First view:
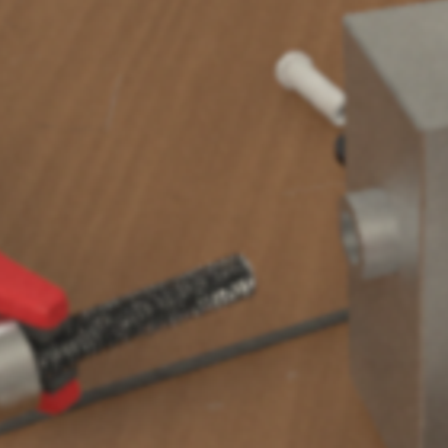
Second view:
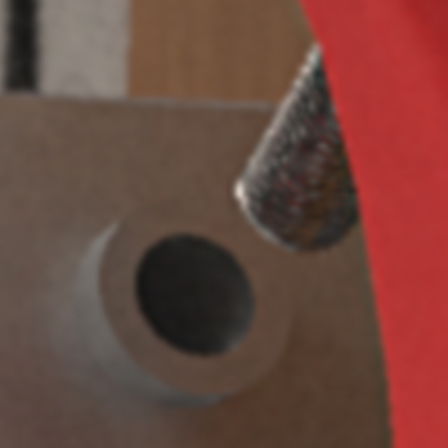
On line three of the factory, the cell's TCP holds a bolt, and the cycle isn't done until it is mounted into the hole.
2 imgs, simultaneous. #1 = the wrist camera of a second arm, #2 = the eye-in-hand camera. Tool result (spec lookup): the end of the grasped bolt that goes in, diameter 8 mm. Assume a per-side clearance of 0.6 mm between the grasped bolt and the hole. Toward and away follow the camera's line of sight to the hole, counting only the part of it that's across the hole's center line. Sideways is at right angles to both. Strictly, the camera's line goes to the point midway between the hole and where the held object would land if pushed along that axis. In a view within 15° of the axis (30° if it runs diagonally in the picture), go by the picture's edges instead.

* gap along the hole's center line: 19 mm
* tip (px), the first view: (245,274)
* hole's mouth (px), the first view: (350,237)
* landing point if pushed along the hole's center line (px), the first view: (355,251)
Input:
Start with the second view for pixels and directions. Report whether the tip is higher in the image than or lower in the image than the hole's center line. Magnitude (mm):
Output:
higher, 2 mm
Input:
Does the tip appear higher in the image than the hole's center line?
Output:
yes
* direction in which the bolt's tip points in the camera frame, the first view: [0.78, -0.26, 0.57]
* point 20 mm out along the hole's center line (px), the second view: (289,237)
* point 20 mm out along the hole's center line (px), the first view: (234,262)
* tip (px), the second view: (294,204)
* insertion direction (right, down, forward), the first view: [0.91, -0.16, 0.38]
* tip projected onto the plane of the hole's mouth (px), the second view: (204,261)
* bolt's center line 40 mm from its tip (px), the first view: (11,363)
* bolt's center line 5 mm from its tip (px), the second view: (317,169)
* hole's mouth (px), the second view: (194,294)
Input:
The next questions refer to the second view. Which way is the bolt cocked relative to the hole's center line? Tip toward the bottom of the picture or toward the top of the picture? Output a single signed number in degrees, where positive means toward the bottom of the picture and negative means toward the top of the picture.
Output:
13
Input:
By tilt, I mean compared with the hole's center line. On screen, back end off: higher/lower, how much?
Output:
Higher, 13°
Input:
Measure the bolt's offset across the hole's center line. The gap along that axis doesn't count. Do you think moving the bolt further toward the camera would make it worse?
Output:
No
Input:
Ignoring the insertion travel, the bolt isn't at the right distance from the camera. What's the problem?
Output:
It's too far from the camera.
